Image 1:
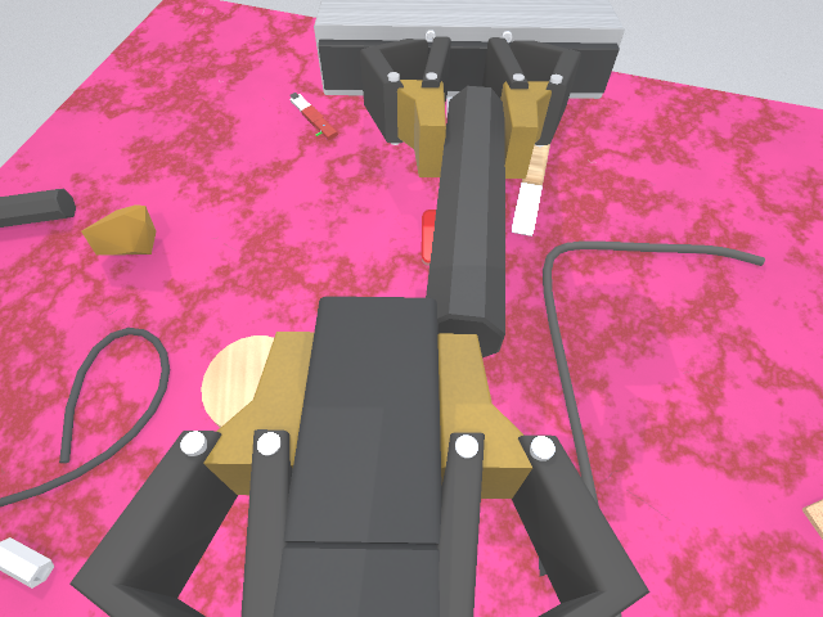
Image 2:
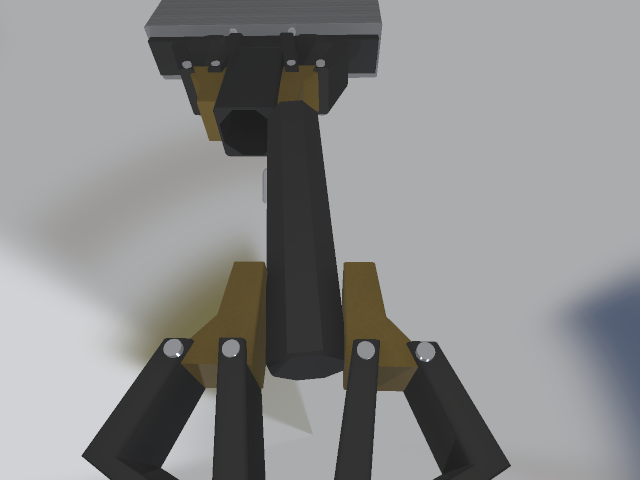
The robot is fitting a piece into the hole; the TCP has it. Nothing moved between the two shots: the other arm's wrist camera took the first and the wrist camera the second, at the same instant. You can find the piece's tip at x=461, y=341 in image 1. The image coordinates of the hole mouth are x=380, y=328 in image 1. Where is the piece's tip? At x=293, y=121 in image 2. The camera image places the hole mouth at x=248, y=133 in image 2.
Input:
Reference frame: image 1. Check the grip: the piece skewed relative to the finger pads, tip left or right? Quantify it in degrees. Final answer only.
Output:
left, 6 degrees

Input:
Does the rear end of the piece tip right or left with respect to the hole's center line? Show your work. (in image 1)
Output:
Tip at x=461, y=341
50 mm back along its center line: x=469, y=217
If it were straight, that would be at x=454, y=217
The difference has a component of 14.8 px right
At about 2.93 px/mm, that's 14.8 / 2.93 = 5.1 mm
Its rear end leans asin(5.1 / 50) = 6° that way, so its tip points left
Final answer: right

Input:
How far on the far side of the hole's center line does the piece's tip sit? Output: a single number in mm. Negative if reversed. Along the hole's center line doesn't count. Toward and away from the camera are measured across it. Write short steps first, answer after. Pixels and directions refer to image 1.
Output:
Image 1: tip at x=461, y=341, hole at x=380, y=328
Image 2: tip at x=293, y=121, hole at x=248, y=133
Let g be the gap along the axis, d the offset away from image 1's camera, and s the offset to the right in image 1
s ≈ 22.2 mm
In image 1 it looks -2.2 mm out along the axis: 0.84 g - 0.55 d + 0.06 s = -2.2
In image 2 it looks -10.7 mm out along the axis: 0.63 g - 0.74 d - 0.24 s = -10.7
Solving: g = 1.2 mm, d = 8.3 mm
Final answer: 8.3
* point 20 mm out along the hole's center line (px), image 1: x=383, y=271
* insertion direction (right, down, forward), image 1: [-0.01, 0.81, -0.59]
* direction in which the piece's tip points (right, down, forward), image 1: [-0.11, 0.81, -0.58]
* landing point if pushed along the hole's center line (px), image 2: x=293, y=120
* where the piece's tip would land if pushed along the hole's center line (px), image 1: x=461, y=345

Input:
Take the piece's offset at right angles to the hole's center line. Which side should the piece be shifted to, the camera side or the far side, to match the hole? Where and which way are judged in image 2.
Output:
The far side, 13.2 mm.

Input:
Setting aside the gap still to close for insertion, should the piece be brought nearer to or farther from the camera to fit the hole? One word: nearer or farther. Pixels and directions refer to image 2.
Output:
farther
